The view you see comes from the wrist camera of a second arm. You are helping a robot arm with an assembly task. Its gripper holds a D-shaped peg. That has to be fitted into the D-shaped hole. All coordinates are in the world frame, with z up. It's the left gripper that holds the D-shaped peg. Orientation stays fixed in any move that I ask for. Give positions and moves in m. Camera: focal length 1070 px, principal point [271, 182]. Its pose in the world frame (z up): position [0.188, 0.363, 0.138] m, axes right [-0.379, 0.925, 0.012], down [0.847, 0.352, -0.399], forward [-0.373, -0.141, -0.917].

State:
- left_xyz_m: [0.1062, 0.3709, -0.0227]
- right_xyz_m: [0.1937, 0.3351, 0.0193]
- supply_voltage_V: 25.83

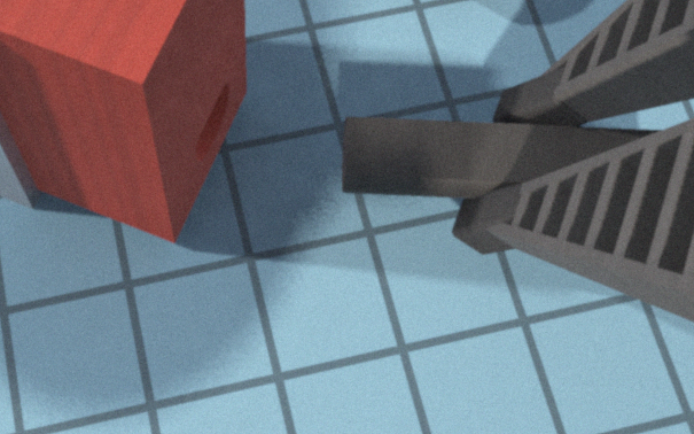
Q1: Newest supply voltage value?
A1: 25.83 V
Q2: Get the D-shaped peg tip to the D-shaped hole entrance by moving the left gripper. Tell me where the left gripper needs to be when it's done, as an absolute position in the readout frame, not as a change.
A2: [0.1085, 0.3490, -0.0236]
